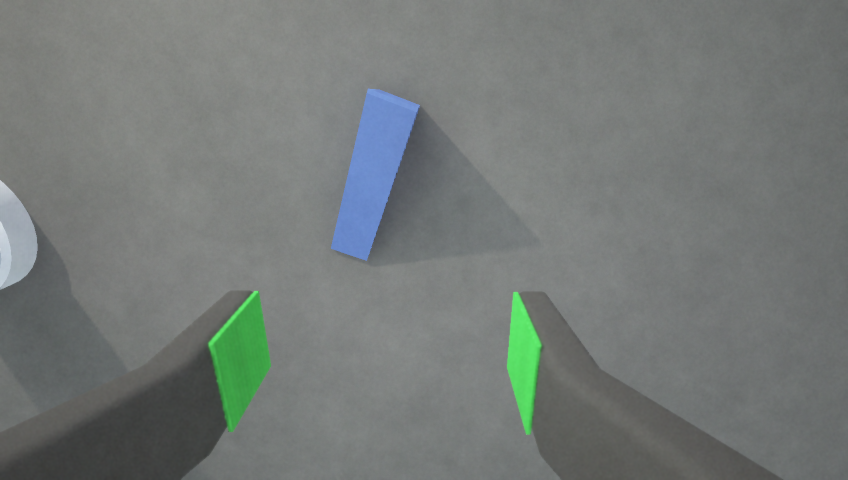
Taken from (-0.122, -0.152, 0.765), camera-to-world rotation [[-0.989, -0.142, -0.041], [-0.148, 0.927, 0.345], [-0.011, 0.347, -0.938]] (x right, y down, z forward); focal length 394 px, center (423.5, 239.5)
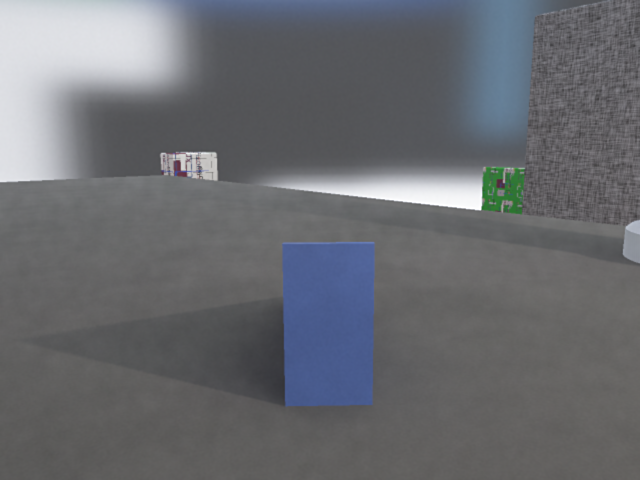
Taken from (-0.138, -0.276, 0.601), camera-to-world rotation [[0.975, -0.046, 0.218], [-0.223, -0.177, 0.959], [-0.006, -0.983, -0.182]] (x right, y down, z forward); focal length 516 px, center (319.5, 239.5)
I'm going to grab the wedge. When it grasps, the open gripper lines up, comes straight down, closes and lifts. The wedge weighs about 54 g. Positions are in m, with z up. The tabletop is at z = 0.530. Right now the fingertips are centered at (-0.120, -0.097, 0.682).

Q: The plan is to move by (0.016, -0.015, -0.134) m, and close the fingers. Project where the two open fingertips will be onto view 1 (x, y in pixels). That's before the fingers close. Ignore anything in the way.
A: (331, 166) and (440, 166)

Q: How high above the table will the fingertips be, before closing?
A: 0.018 m

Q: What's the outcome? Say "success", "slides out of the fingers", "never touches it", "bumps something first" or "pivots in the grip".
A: success
